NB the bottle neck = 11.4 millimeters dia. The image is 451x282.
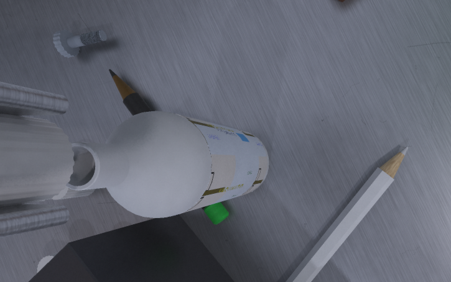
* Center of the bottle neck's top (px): [77, 166]
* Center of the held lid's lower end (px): [37, 160]
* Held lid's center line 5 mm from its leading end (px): [13, 159]
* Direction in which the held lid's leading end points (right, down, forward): [0.15, -0.01, 0.99]
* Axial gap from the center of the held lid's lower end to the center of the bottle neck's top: 13 mm
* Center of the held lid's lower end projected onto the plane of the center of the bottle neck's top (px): [84, 160]
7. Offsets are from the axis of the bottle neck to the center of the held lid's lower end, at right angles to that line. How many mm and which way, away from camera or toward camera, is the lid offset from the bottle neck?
2 mm toward the camera.
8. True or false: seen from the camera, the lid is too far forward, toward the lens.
True
